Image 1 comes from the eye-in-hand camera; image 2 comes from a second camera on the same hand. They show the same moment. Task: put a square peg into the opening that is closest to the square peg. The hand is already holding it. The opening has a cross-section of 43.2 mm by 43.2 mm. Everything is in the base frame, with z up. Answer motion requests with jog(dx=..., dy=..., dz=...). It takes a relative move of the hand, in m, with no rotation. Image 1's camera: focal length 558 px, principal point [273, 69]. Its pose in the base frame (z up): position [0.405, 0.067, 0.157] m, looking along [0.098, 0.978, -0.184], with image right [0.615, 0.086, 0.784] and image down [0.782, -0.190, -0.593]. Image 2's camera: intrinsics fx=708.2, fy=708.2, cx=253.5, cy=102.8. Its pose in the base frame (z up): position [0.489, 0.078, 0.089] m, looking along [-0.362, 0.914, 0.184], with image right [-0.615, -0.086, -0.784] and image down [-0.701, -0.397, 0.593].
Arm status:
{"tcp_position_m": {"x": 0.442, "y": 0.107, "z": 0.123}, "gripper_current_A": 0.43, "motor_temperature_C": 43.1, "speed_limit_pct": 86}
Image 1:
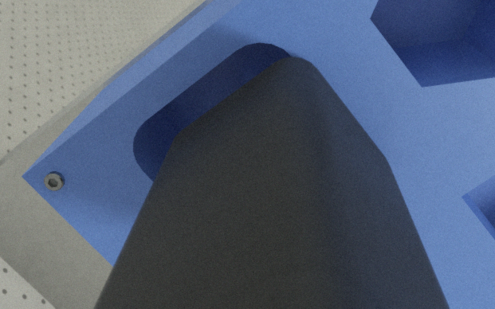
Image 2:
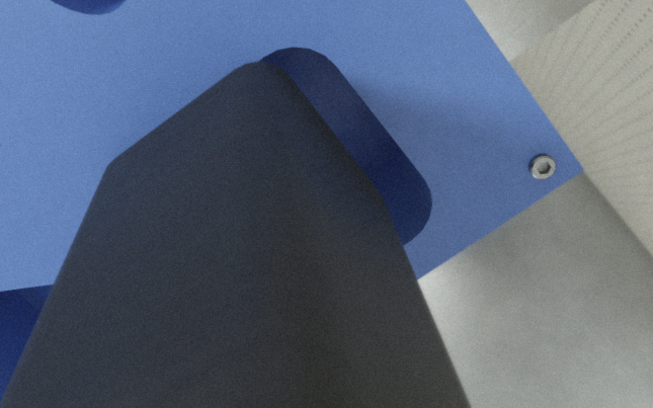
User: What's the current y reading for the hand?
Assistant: 0.107
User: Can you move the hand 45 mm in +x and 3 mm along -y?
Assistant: jog(dx=0.045, dy=-0.003, dz=0.000)
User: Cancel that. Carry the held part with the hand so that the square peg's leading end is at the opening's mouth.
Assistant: jog(dx=-0.004, dy=0.001, dz=-0.005)
